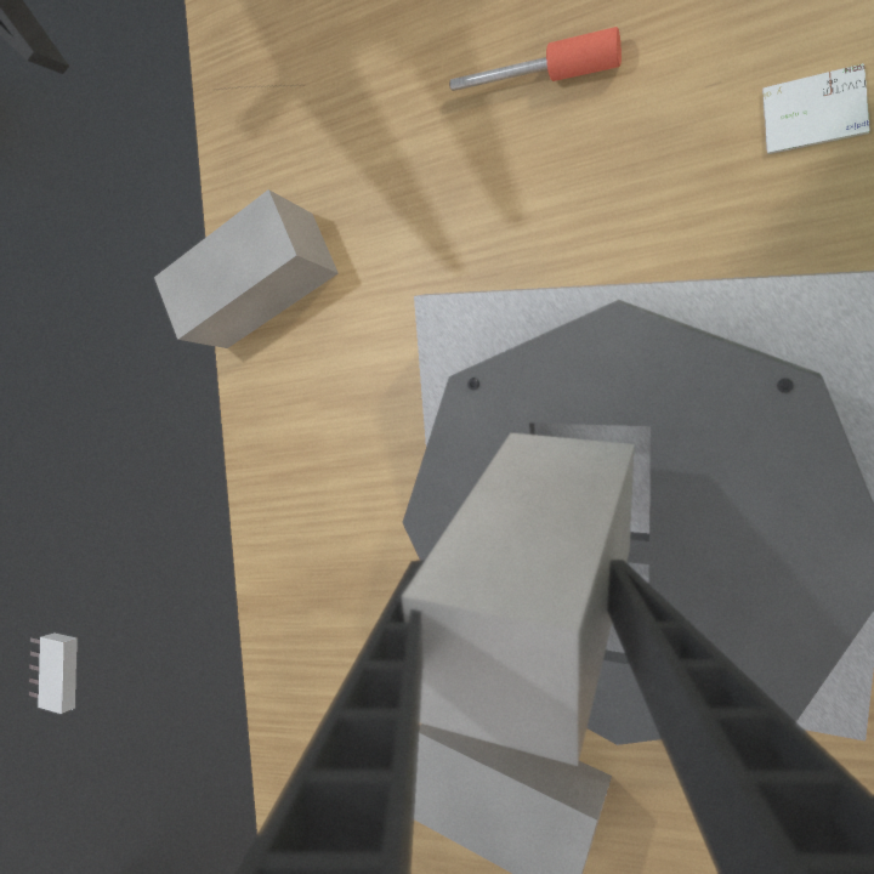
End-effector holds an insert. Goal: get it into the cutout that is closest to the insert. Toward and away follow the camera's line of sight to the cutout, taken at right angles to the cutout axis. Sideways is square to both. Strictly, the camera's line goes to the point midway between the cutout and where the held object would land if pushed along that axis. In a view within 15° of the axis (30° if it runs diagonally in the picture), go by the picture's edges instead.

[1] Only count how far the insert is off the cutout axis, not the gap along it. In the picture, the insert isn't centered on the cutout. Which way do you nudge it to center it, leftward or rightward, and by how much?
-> Rightward, 3.0 mm
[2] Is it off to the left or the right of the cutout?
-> left
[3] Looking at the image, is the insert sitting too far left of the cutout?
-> Yes
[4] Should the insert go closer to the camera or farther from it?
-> Farther
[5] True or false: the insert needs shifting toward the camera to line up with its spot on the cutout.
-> False
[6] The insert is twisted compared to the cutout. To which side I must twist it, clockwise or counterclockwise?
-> Counterclockwise
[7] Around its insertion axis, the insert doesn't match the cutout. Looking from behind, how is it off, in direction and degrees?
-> Clockwise by 3°
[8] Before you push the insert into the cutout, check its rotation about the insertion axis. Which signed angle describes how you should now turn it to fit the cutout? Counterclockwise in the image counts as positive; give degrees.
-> +3°
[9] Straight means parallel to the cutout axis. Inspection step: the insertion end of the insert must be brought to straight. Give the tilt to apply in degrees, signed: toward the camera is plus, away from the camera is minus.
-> -9°
